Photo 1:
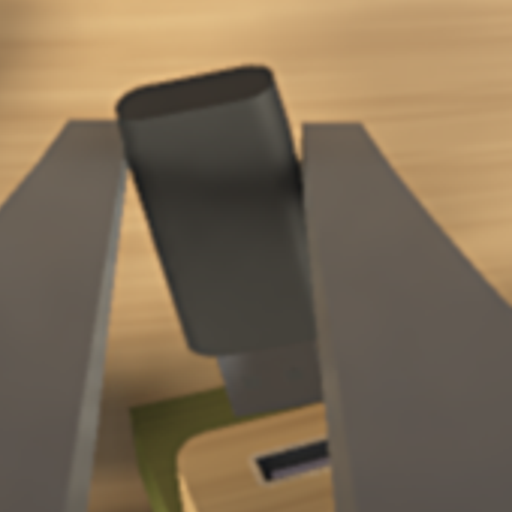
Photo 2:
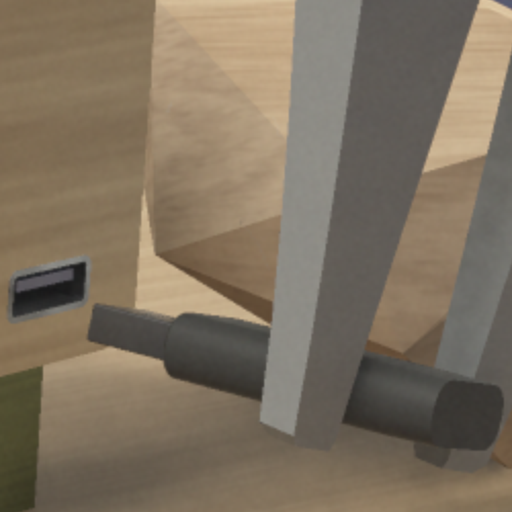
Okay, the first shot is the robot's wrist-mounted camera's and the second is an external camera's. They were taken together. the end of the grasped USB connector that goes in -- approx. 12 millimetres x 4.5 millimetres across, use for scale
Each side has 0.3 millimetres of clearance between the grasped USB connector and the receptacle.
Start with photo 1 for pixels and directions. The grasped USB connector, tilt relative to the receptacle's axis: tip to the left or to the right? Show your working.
Tip at (282, 398)
30 mm back along its center line: (228, 213)
If it were straight, that would be at (267, 200)
The difference has a component of 40.0 px to the left
At about 8.91 px/mm, that's 40.0 / 8.91 = 4.5 mm
Its back end leans asin(4.5 / 30) = 9° that way, so its tip points to the right
So: right

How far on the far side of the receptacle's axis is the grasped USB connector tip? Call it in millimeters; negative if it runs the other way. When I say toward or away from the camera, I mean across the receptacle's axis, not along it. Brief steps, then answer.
Photo 1: tip at (282, 398), receptacle at (305, 458)
Photo 2: tip at (115, 324), receptacle at (49, 289)
Let g be the gap along the axis, d the offset away from photo 1's camera, and s the offset to the right in photo 1
s ≈ -2.5 mm
In photo 1 it looks 7.9 mm out along the axis: 0.72 g + 0.69 d + 0.01 s = 7.9
In photo 2 it looks 1.4 mm across the axis (down is positive): 0.99 d + 0.11 s = 1.4
Solving: g = 9.4 mm, d = 1.7 mm
So: 1.7

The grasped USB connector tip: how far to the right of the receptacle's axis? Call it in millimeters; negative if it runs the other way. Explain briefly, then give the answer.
Tip at (282, 398), receptacle at (305, 458)
Gap along the axis ≈ 9.3 mm
Pushed straight in, it lands at (286, 450)
Its miss has a component of 19.3 px to the left
Scale that way ≈ 7.87 px/mm
Offset = 19.3 / 7.87 = 2.5 mm
So: -2.5

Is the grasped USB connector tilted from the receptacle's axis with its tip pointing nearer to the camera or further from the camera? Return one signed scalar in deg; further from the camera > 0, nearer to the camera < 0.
3

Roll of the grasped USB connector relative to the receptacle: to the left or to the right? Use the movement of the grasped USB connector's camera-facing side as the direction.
left

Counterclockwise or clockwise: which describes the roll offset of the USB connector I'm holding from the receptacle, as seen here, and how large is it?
Clockwise, 16°.
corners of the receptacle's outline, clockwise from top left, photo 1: (253, 458), (345, 433), (359, 457), (265, 482)
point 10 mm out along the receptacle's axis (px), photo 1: (302, 401)
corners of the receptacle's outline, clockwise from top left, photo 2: (13, 277), (86, 260), (84, 300), (11, 318)
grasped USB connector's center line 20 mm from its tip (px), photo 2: (260, 362)
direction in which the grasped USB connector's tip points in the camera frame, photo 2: [-0.78, -0.14, 0.61]
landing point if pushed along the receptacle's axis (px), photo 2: (59, 304)

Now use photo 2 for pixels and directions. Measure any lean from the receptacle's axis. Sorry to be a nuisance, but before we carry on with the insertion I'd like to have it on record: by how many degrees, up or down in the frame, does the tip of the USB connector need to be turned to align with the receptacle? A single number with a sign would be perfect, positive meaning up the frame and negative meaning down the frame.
+4°
